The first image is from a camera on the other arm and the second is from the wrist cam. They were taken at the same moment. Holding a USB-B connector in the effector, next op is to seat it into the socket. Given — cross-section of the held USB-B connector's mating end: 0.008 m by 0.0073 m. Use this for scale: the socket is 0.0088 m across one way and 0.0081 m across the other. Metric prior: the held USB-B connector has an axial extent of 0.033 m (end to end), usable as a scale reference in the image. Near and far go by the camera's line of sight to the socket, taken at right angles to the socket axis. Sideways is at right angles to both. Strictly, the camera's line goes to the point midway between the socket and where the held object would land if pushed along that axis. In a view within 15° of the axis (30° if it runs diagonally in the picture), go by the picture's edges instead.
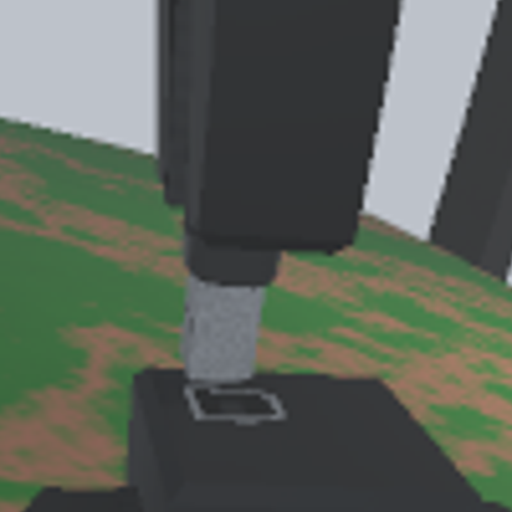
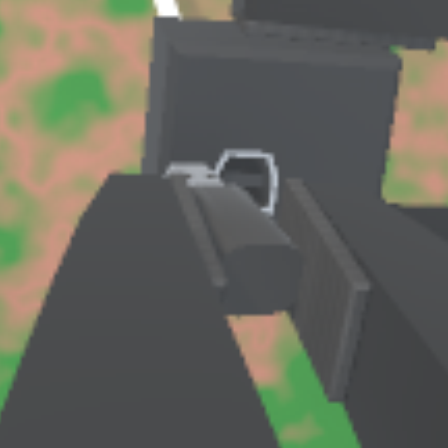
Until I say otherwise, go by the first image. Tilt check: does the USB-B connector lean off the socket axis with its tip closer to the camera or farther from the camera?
farther

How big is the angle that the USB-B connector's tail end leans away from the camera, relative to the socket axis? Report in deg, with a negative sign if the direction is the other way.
-8

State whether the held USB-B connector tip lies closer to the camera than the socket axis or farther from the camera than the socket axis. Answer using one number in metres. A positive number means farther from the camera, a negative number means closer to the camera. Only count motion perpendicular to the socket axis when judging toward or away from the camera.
+0.009

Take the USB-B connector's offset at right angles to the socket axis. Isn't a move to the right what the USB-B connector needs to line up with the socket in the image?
Yes

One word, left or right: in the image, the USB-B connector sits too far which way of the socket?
left

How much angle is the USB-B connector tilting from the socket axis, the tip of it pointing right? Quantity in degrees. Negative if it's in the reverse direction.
-2

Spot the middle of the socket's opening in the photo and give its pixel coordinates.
(235, 404)

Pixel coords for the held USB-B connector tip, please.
(215, 367)

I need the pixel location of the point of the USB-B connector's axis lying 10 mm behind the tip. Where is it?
(226, 284)

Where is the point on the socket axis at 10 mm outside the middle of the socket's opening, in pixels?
(244, 312)

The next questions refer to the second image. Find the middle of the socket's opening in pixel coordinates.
(244, 181)

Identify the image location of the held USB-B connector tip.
(185, 186)

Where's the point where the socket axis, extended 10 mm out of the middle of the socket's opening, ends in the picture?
(257, 206)

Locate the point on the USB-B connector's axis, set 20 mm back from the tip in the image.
(226, 238)

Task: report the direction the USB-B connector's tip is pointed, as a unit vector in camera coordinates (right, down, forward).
[-0.10, -0.35, 0.93]

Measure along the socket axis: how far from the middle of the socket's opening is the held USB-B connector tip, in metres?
0.001 m

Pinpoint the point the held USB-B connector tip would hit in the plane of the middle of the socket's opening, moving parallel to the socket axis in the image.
(184, 183)

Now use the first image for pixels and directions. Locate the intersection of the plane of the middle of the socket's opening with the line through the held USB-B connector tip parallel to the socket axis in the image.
(214, 376)
